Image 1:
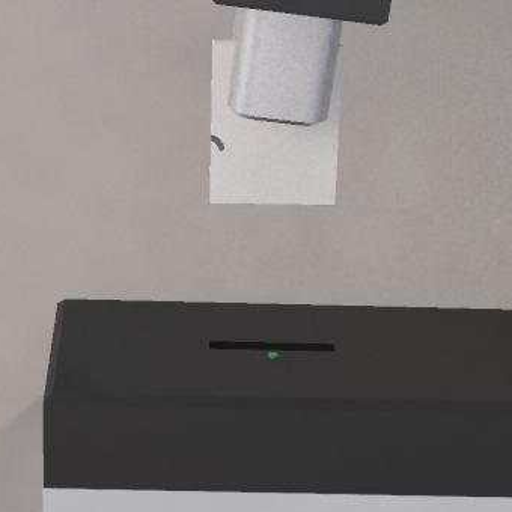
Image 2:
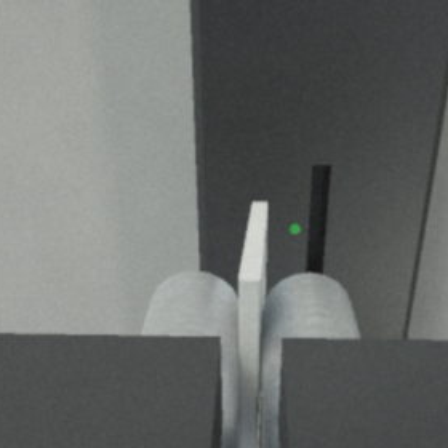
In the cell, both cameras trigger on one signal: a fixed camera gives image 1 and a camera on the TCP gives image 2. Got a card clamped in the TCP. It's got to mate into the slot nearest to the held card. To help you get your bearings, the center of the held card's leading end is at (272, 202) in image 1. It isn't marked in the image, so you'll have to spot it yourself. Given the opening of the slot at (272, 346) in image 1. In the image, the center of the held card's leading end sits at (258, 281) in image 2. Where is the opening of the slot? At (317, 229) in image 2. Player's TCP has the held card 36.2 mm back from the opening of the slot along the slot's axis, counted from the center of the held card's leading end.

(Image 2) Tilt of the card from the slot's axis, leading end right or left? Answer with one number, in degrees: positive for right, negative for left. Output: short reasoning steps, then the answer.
Leading end at (258, 281)
30 mm back along its center line: (249, 377)
If it were straight, that would be at (260, 379)
The difference has a component of 9.8 px left
At about 9.1 px/mm, that's 9.8 / 9.1 = 1.1 mm
Its rear end leans asin(1.1 / 30) = 2° that way, so its leading end points right
Final answer: 2
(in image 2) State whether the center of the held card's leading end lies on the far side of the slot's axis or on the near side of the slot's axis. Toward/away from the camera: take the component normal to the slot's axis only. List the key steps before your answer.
Image 2: leading end at (258, 281), slot at (317, 229)
Image 1: leading end at (272, 202), slot at (272, 346)
Let g be the gap along the axis, d the offset away from image 2's camera, and s the offset to the right in image 2
s ≈ -11.9 mm
In image 2 it looks 4.3 mm out along the axis: 0.29 g + 0.94 d + 0.16 s = 4.3
In image 1 it looks 27.5 mm out along the axis: 0.91 g + 0.11 d + 0.41 s = 27.5
Solving: g = 36.1 mm, d = -4.5 mm
Final answer: near side
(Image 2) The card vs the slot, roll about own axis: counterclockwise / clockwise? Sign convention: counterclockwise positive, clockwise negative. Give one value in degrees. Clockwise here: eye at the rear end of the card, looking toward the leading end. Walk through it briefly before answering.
Across its leading end, its midline runs from (251, 281) to (265, 281)
Matched to the slot, that would run from (251, 281) to (265, 281)
So it's rolled about 0°
Final answer: 0
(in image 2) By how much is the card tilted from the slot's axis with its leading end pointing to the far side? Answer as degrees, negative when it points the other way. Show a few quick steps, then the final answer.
If it were straight, the card would be seen about 21° from end-on
It's seen about 20° from end-on
Its rear end leans 21 - 20 = 1° to the near side, so its leading end points to the far side
Final answer: 1
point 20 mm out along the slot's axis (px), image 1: (276, 256)
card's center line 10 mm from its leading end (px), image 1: (273, 154)
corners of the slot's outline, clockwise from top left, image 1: (209, 340), (334, 343), (335, 351), (209, 348)
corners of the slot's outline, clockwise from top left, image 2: (312, 164), (331, 165), (321, 287), (304, 286)
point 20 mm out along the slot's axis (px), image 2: (327, 260)
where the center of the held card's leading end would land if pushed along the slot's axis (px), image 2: (257, 219)
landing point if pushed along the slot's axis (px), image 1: (265, 372)
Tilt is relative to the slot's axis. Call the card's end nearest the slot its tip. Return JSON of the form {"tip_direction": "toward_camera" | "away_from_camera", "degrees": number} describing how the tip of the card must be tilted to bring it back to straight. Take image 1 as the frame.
{"tip_direction": "toward_camera", "degrees": 2}
